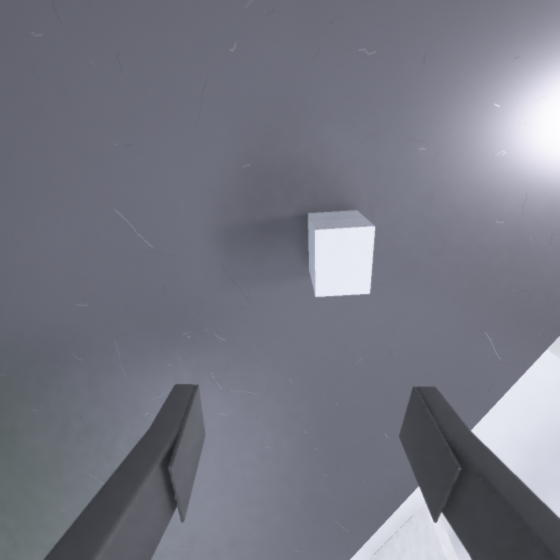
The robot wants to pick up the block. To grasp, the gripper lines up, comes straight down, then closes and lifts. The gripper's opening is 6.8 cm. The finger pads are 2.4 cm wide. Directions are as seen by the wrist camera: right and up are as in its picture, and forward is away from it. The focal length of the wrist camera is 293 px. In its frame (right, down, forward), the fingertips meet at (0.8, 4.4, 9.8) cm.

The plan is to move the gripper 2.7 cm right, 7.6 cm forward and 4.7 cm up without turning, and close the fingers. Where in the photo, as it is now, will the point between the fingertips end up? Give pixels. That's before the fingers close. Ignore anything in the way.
(339, 274)

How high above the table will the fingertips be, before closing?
0.9 cm

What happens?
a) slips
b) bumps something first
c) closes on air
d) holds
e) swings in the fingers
d

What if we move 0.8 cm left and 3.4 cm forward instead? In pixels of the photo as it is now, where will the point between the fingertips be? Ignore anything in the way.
(279, 377)

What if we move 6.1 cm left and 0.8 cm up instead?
(122, 387)
